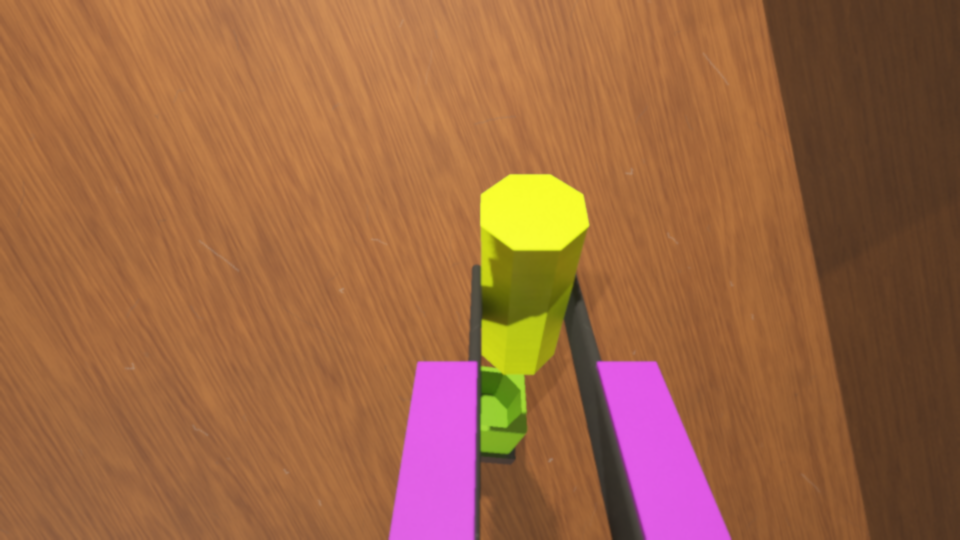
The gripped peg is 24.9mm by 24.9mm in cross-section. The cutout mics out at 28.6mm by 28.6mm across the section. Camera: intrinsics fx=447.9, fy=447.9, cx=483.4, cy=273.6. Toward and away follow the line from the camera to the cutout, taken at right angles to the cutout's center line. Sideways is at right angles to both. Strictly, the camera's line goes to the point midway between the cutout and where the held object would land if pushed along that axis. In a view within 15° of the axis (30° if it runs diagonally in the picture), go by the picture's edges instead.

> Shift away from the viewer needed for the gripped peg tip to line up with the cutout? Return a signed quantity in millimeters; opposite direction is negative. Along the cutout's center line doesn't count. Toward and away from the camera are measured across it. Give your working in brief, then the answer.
Tip at (517, 341), cutout at (493, 397)
Gap along the axis ≈ 71.1 mm
Pushed straight in, it lands at (473, 419)
Its miss has a component of 29.1 px toward the viewer
Scale that way ≈ 1.9 px/mm
Offset = 29.1 / 1.9 = 15.3 mm
Final answer: 15.3

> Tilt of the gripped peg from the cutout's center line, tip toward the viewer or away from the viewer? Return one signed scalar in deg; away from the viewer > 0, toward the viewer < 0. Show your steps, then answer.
Tip at (517, 341)
50 mm back along its center line: (528, 250)
If it were straight, that would be at (571, 246)
The difference has a component of 20.1 px toward the viewer
At about 2.5 px/mm, that's 20.1 / 2.5 = 8.0 mm
Its tail end leans asin(8.0 / 50) = 9° that way, so its tip points away from the viewer
Final answer: 9

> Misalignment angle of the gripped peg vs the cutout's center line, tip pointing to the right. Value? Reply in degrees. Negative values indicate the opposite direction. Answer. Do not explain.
11
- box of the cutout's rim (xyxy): [465, 370, 521, 427]
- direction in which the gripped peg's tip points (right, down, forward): [0.00, 0.60, 0.80]
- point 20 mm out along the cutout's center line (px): (504, 379)
